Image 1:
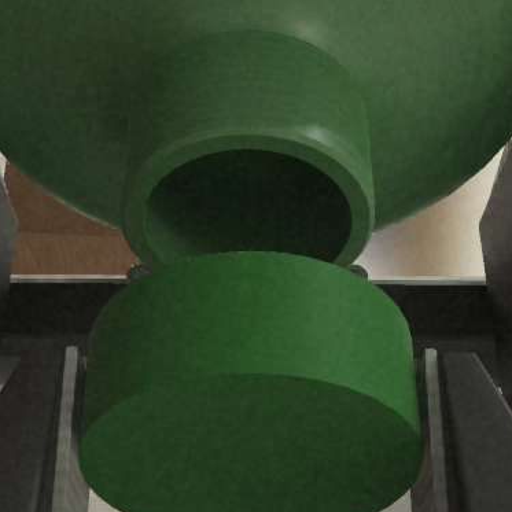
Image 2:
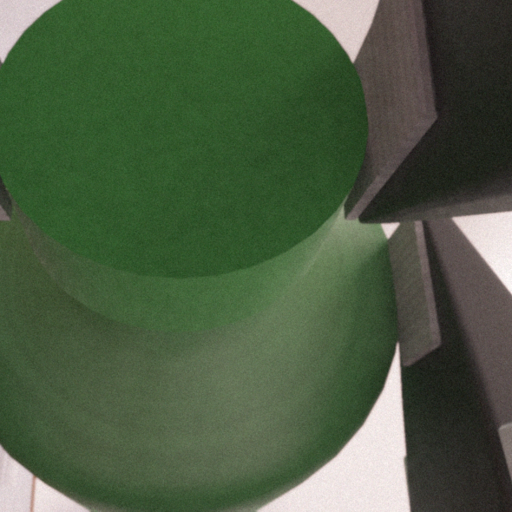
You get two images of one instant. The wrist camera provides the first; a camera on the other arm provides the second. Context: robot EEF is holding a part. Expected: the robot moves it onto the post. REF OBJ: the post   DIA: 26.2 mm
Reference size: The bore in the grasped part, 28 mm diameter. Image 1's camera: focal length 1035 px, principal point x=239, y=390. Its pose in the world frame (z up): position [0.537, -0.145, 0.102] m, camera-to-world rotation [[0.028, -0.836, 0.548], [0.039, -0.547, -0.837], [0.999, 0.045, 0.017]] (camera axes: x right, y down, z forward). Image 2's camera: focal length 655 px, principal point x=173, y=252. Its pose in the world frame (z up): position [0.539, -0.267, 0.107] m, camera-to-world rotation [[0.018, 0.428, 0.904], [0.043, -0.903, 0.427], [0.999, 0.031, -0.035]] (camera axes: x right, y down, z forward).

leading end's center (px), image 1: x=250, y=353
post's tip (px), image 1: x=247, y=226
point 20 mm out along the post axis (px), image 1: x=245, y=389
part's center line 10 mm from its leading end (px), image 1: x=250, y=438
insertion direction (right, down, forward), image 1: [0.01, -0.84, 0.55]
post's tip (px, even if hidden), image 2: x=173, y=186
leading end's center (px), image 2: x=176, y=183
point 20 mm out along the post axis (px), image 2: x=173, y=79
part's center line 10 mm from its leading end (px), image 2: x=178, y=126
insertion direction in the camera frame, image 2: [0.00, 0.43, 0.90]
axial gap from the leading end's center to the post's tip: 11.3 mm
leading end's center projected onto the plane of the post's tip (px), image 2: x=176, y=233
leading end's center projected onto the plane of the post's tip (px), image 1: x=250, y=267

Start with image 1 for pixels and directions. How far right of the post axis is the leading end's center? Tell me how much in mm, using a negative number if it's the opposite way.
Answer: +0.4

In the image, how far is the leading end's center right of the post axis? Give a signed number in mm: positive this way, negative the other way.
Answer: +0.4

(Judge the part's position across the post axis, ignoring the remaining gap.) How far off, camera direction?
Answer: 6.6 mm too far from the camera.

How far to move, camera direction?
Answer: 6.6 mm toward the camera.

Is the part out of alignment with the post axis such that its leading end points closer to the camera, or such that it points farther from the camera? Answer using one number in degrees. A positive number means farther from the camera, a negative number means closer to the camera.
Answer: 0

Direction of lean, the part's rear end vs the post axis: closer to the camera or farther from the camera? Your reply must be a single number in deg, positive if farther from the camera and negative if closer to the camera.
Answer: 0

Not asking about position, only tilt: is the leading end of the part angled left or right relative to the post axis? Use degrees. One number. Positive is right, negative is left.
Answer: 0
